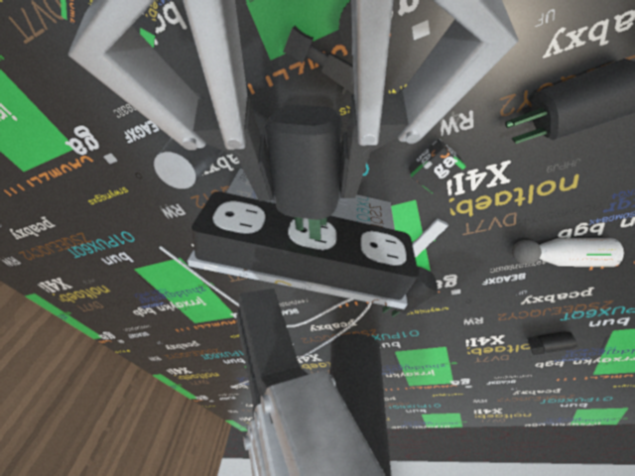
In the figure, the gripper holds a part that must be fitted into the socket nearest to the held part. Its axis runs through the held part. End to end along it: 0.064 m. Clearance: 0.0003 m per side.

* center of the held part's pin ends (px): (309, 230)
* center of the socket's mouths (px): (312, 231)
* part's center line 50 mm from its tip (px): (304, 145)
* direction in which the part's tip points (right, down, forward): [0.02, 0.74, 0.67]
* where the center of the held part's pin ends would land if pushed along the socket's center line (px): (307, 236)
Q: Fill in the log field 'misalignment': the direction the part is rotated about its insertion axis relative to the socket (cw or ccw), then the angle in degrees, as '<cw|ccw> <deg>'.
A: cw 10
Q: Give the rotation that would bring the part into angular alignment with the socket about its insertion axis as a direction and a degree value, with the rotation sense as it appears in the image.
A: anticlockwise 10 deg
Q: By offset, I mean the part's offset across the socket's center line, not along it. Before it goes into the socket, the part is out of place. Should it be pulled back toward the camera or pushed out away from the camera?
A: Pushed out
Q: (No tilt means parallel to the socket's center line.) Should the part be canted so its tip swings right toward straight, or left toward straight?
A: Left
